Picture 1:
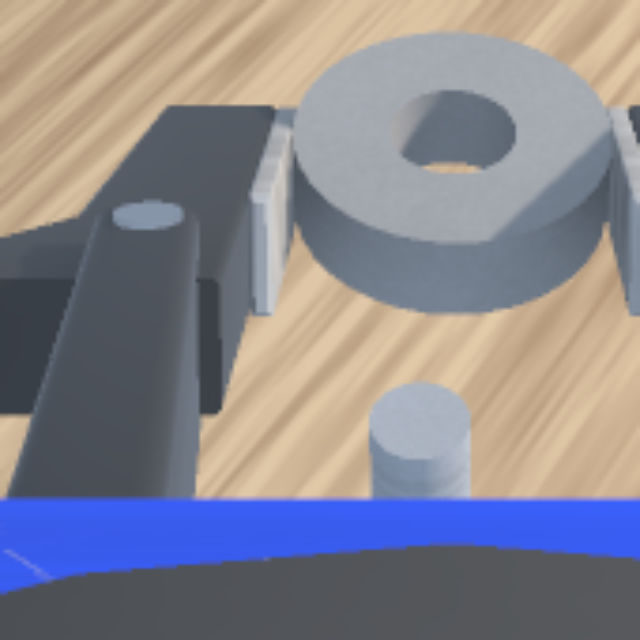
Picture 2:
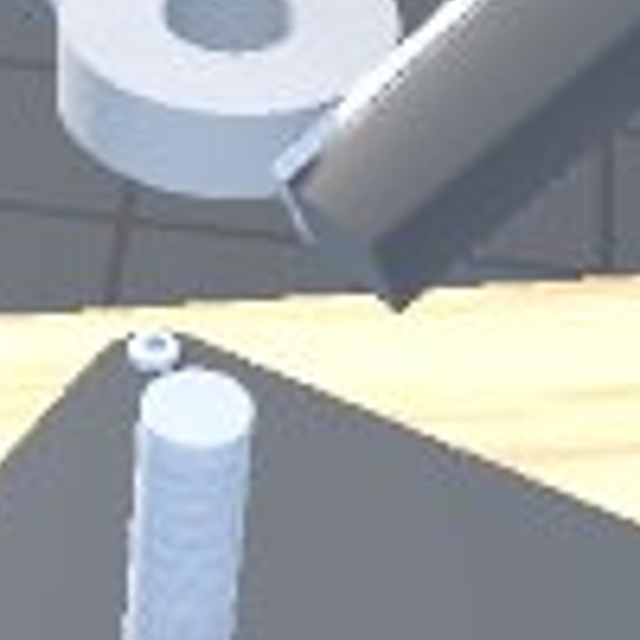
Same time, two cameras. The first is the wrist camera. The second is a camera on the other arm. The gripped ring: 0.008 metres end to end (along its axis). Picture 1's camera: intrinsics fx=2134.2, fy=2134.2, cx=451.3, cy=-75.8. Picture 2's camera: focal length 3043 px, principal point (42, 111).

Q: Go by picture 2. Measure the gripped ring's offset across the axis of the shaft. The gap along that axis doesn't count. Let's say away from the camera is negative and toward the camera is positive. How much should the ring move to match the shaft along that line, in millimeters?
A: +3.9 mm
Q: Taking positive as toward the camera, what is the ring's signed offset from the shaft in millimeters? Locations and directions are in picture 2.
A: -3.9 mm
